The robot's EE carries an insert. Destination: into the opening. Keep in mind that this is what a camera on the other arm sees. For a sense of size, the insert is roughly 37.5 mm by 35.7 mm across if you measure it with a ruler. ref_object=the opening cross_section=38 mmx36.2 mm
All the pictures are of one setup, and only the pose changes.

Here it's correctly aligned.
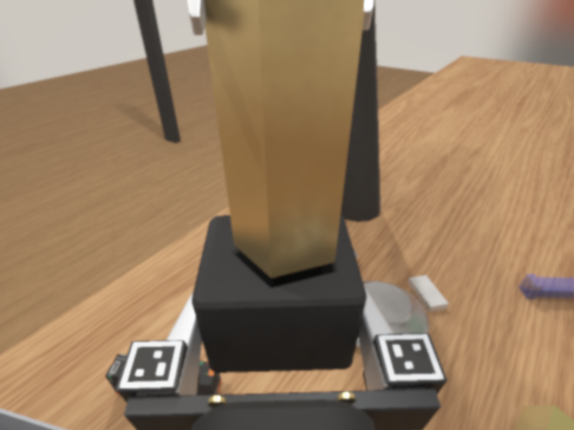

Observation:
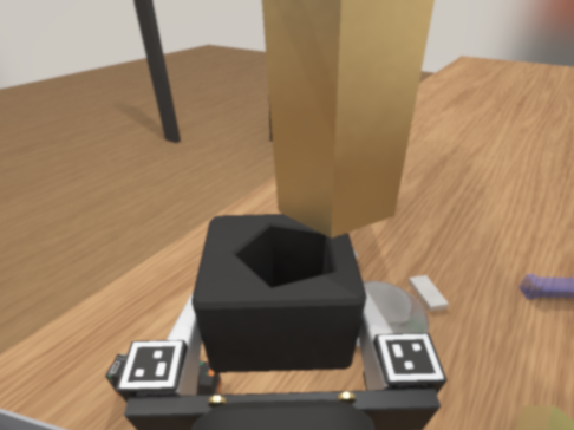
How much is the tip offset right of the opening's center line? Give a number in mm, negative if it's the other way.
+16.4
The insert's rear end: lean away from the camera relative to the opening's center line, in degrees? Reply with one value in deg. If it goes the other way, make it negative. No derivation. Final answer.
0
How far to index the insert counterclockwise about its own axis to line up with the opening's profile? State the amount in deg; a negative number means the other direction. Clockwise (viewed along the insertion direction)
-6
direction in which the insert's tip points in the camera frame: [0.07, 0.74, 0.67]
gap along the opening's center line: 18.5 mm

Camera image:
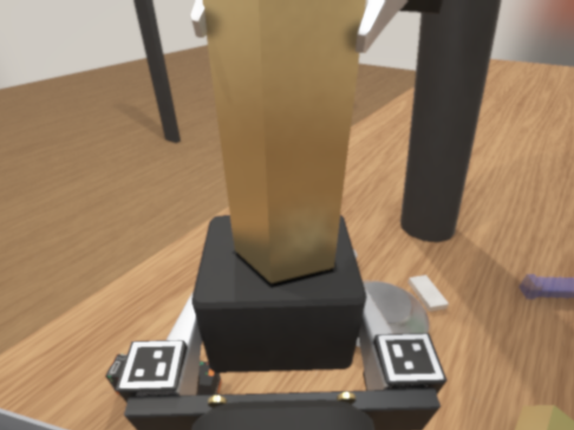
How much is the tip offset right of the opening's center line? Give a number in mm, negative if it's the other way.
-0.1
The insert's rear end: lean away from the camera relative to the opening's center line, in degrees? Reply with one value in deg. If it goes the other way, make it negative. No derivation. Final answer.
0
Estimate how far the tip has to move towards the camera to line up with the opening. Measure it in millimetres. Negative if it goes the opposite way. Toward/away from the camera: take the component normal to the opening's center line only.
-0.1
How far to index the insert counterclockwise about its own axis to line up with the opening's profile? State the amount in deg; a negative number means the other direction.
0
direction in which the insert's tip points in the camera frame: [0.02, 0.73, 0.68]
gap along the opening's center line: 0.2 mm

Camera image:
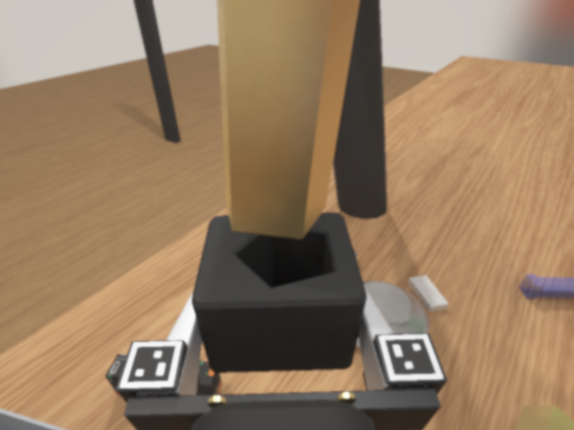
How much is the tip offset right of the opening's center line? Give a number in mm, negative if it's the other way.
-5.1
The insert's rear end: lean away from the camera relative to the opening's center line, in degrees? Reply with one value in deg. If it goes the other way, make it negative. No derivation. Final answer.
+2
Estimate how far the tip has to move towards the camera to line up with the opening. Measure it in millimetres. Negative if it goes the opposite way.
+5.1
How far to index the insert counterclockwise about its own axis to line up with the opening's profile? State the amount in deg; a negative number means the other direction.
+26
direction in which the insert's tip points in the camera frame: [-0.06, 0.75, 0.66]
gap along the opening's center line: 13.4 mm

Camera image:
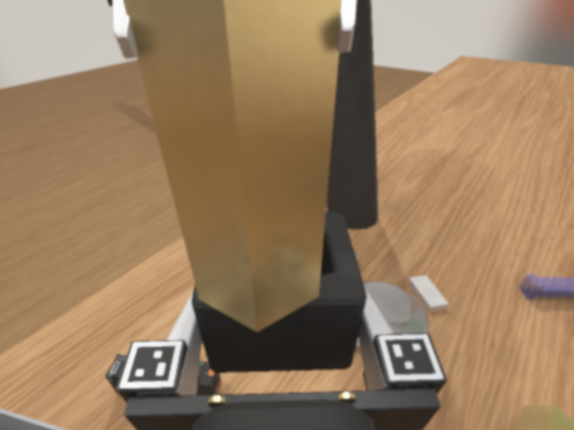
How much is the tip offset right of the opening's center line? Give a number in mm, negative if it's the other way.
-10.3
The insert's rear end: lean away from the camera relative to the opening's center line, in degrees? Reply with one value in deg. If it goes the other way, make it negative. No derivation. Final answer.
0
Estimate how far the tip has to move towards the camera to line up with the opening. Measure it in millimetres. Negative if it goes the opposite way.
-21.2
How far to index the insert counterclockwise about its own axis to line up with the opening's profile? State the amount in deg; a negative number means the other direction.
-18
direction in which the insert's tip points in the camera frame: [0.02, 0.73, 0.68]
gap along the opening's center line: 1.9 mm

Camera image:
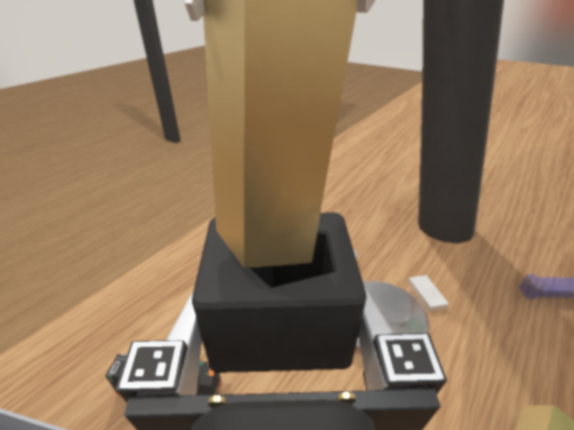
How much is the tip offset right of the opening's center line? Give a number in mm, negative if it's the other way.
-6.7
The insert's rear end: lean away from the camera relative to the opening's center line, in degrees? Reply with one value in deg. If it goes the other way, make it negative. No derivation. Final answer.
0
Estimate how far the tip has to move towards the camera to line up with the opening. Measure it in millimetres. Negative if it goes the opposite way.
+0.4
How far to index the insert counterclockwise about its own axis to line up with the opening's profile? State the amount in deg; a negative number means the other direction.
+7
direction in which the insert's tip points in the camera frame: [-0.07, 0.73, 0.68]
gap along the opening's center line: 5.3 mm

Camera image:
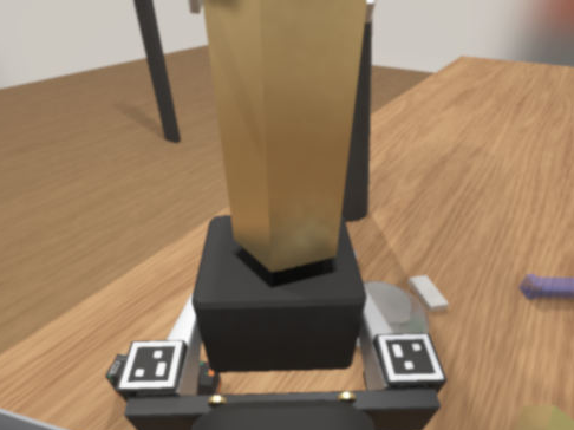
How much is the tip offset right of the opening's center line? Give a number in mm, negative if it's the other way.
+0.2
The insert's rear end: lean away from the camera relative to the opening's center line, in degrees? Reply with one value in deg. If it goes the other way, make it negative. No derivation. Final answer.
0
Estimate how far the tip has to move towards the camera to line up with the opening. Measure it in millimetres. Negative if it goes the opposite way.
0.0
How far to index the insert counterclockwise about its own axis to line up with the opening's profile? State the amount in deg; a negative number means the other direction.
0
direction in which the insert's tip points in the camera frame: [0.02, 0.73, 0.69]
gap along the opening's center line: 5.1 mm

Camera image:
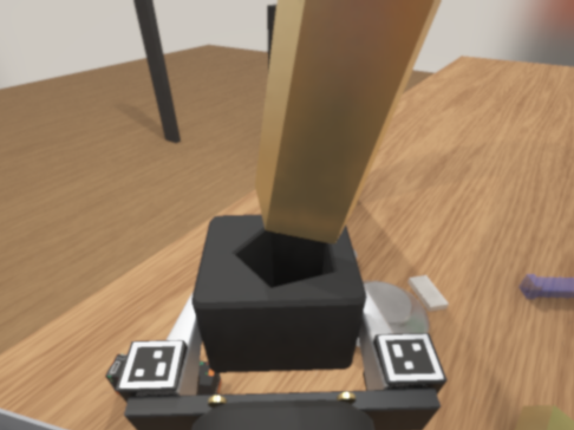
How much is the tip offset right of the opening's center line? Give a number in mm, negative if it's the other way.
+5.6
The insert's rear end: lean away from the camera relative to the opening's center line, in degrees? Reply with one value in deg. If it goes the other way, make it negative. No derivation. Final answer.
-8
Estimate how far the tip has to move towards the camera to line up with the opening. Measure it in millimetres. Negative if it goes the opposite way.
+4.5
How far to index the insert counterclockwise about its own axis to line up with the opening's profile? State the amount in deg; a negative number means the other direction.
+26
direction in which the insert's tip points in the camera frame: [-0.15, 0.61, 0.78]
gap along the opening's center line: 15.6 mm
